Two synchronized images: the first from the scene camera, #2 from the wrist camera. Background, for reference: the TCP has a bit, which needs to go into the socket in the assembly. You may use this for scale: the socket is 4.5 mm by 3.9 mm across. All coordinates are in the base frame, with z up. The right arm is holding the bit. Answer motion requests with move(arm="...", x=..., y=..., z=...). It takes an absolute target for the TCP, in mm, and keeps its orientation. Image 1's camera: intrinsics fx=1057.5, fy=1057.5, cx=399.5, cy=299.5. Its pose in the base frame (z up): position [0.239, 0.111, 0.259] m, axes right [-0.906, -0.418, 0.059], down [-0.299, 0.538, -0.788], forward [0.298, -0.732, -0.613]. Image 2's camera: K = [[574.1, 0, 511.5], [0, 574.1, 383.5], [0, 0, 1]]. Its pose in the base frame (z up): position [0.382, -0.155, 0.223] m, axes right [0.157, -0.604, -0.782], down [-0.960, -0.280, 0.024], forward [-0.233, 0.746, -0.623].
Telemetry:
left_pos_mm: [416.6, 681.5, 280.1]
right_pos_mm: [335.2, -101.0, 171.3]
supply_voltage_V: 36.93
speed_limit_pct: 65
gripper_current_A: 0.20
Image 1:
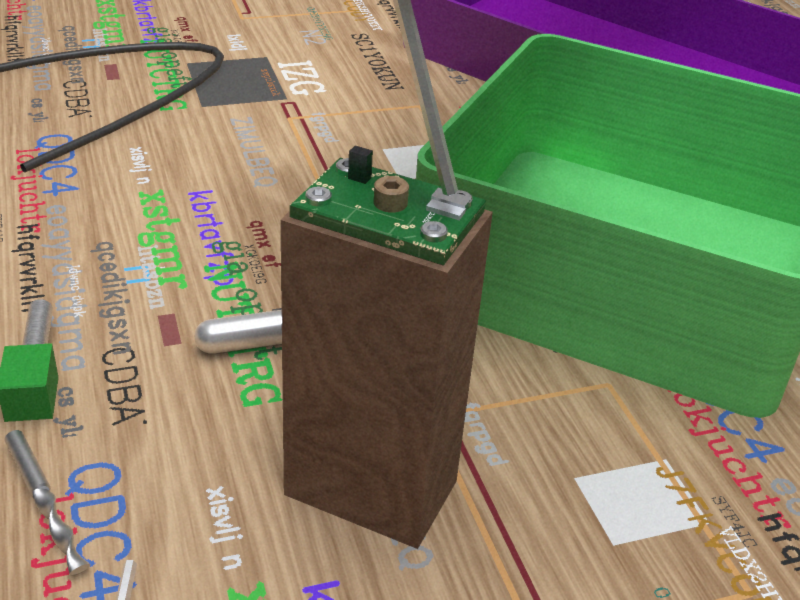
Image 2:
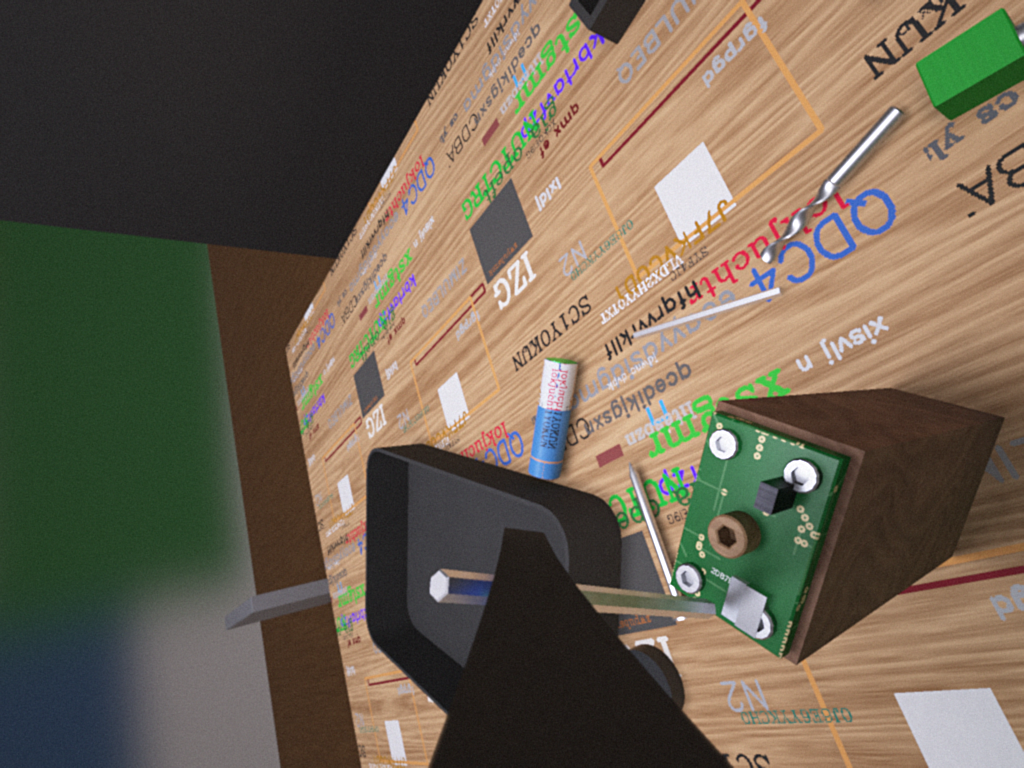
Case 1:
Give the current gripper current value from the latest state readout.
0.20 A
